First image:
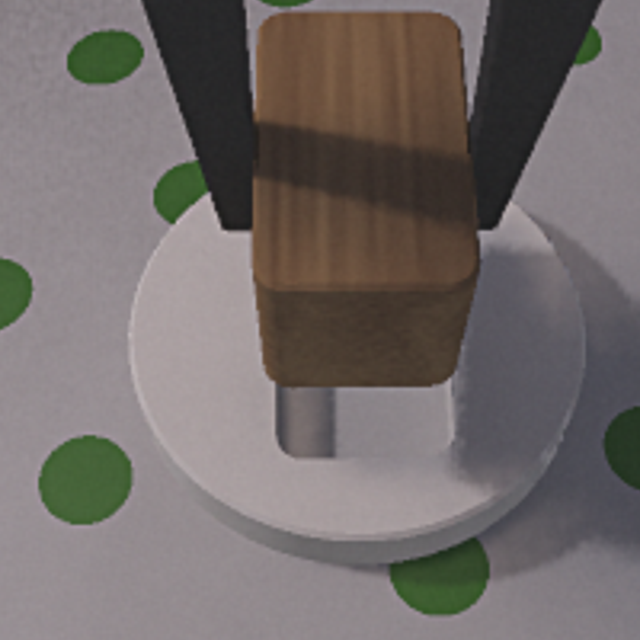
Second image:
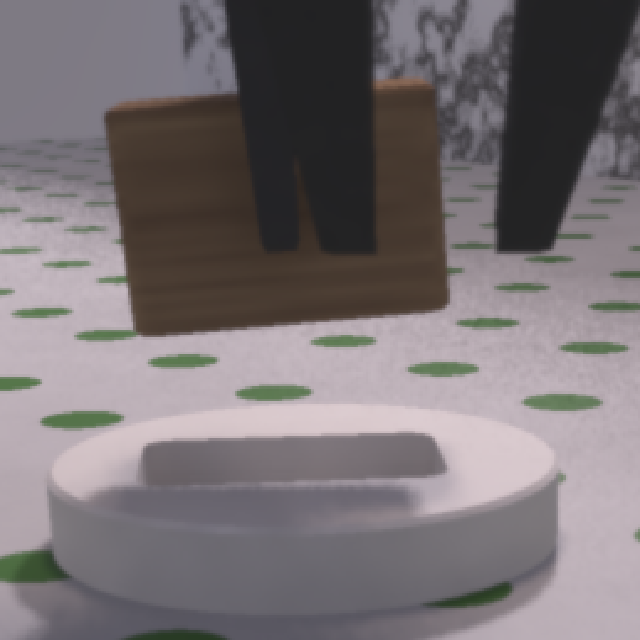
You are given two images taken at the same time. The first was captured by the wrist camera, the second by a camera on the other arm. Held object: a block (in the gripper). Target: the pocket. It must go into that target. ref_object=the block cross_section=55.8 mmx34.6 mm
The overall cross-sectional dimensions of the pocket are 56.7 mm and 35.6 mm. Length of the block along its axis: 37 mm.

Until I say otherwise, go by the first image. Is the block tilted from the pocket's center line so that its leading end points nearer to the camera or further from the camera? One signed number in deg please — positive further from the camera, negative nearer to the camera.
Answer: 4
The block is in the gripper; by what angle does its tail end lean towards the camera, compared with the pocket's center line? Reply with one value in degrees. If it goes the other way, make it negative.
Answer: 4
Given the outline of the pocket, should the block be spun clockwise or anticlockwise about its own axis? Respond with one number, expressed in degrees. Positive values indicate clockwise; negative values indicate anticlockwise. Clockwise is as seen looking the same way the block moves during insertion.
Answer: -1
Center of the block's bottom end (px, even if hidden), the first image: (357, 252)
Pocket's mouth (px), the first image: (360, 332)
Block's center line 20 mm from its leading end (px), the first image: (360, 194)
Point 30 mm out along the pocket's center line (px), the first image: (363, 251)
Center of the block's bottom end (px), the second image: (292, 309)
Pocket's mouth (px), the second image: (291, 457)
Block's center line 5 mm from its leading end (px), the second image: (289, 281)
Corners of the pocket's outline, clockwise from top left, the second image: (144, 440), (431, 431), (451, 476), (133, 487)
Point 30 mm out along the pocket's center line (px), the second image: (284, 296)
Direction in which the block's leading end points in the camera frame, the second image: [0.08, 0.92, 0.39]
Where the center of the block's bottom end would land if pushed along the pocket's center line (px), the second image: (298, 456)
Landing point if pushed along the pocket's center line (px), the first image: (354, 326)
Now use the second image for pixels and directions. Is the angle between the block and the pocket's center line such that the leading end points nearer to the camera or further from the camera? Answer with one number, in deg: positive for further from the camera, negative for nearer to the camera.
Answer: 0
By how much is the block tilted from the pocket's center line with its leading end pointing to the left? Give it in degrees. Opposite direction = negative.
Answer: -4
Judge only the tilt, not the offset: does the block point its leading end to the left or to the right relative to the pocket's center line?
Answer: Right
